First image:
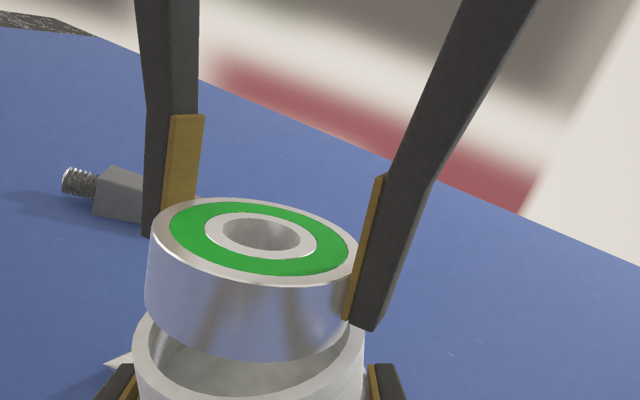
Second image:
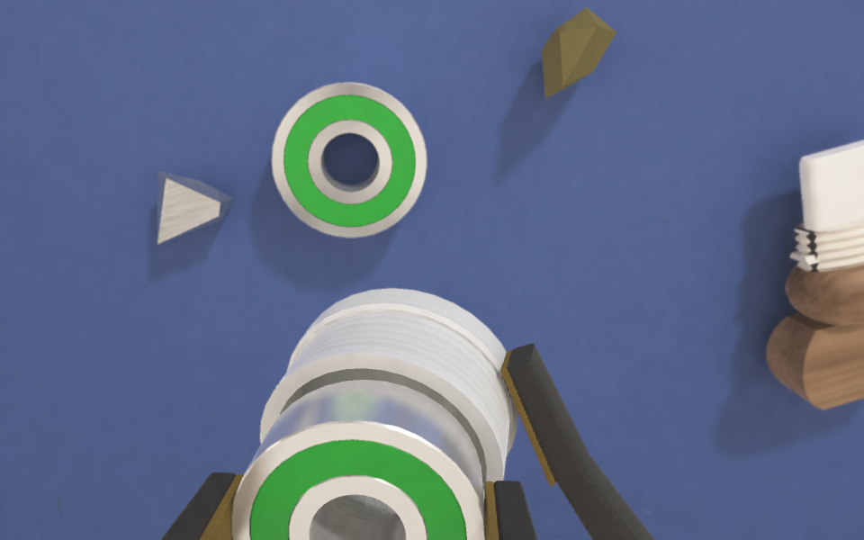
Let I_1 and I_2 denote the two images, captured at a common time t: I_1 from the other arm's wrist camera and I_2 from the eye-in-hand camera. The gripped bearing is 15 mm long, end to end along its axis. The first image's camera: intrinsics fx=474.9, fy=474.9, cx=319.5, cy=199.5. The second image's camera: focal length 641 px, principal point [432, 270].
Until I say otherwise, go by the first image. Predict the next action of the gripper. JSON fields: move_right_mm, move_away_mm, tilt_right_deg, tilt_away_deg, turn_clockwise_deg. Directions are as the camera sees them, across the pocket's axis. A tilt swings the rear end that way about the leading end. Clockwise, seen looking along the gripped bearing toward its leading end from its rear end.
{"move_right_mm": 0.0, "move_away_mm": 0.0, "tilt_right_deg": -12, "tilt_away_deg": -3, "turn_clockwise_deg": 0}

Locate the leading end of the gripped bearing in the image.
[250, 298]

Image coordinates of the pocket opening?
[251, 322]

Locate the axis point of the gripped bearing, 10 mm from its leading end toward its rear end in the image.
[257, 254]

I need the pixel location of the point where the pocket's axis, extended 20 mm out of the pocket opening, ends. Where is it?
[246, 237]

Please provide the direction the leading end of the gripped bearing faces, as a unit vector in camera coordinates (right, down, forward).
[-0.20, 0.94, 0.29]

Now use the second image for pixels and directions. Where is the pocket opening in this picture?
[378, 460]

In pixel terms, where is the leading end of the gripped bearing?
[369, 483]

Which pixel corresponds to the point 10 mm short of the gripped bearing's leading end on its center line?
[361, 518]

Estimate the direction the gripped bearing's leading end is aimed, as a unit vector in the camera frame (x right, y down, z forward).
[0.04, -0.27, 0.96]

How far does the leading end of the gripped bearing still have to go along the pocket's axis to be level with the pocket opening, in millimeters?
6 mm

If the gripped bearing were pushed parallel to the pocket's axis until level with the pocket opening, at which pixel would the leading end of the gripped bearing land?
[377, 460]

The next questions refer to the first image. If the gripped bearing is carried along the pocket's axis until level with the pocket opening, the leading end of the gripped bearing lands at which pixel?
[251, 322]
